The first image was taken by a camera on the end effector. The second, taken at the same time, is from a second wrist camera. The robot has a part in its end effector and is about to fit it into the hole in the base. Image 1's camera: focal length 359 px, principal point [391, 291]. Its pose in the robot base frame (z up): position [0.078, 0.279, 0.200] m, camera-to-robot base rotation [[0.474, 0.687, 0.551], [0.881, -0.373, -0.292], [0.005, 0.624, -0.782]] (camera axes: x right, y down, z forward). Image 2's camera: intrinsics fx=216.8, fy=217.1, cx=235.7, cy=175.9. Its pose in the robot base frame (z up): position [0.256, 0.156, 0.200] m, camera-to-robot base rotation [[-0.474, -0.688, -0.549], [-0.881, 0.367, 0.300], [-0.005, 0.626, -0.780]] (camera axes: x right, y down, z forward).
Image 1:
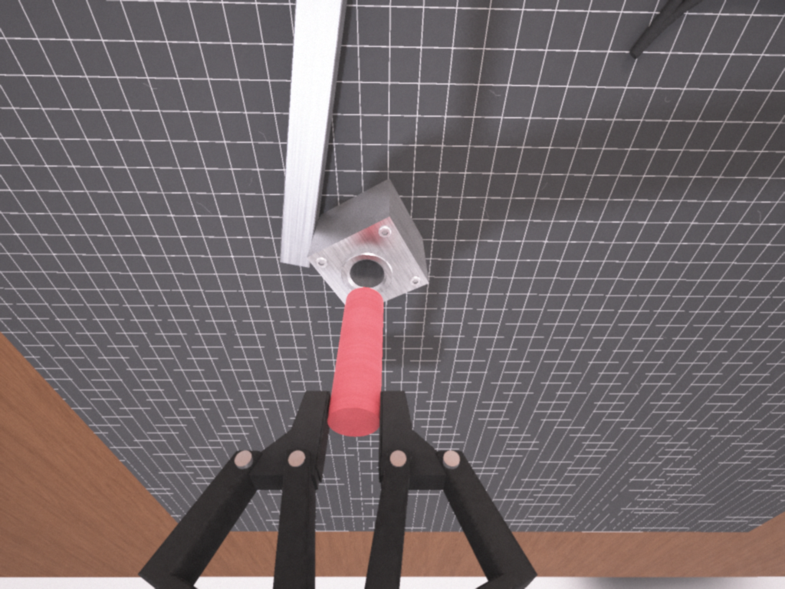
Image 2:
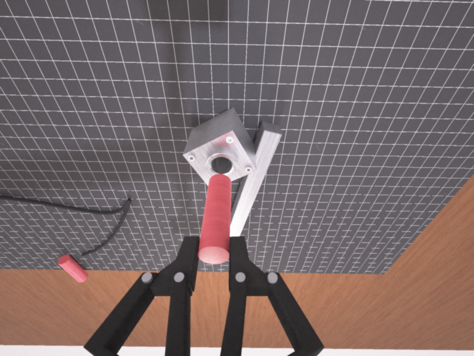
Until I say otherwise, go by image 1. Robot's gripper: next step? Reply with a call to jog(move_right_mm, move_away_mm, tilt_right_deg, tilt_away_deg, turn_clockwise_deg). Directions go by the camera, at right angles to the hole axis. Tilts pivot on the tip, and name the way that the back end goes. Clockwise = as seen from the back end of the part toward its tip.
jog(0.1, 0.1, 0, 0, 0)
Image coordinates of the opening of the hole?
[367, 275]
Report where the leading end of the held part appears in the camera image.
[364, 302]
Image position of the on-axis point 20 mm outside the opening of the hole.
[364, 301]
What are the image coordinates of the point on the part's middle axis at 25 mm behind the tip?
[361, 341]
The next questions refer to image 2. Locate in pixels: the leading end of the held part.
[220, 182]
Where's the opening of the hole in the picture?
[221, 166]
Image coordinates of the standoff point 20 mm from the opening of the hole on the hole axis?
[220, 182]
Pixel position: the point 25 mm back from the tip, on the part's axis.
[218, 206]
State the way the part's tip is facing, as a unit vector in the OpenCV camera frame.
[0.00, -0.62, 0.78]
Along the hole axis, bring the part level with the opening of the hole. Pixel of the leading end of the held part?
[221, 166]
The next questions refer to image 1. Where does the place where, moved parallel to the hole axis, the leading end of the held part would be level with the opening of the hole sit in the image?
[366, 275]
